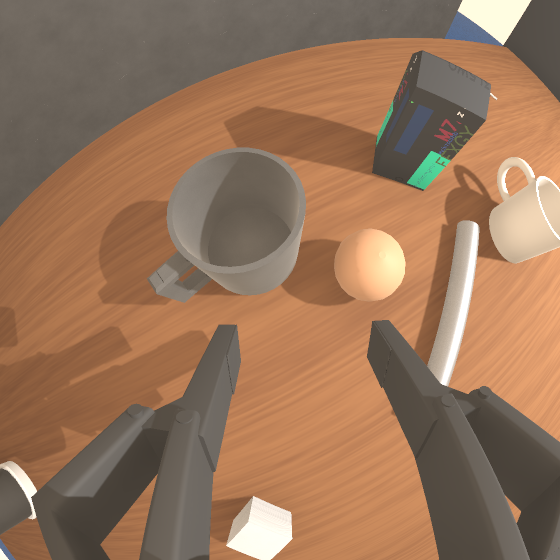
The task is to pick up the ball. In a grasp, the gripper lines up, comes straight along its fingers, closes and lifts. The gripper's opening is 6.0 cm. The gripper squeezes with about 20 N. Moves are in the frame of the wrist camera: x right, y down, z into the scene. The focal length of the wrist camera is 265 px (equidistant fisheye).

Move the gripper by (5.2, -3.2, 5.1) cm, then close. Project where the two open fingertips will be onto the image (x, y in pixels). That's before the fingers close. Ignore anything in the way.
(332, 274) and (414, 273)

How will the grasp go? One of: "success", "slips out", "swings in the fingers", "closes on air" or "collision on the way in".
slips out

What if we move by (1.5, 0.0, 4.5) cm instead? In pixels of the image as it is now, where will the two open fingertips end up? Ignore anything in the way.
(274, 326) and (368, 323)

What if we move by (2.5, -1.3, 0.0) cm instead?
(295, 315) and (417, 309)

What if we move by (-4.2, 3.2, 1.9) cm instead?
(174, 386) and (278, 390)

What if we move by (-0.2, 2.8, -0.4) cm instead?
(236, 402) and (365, 397)
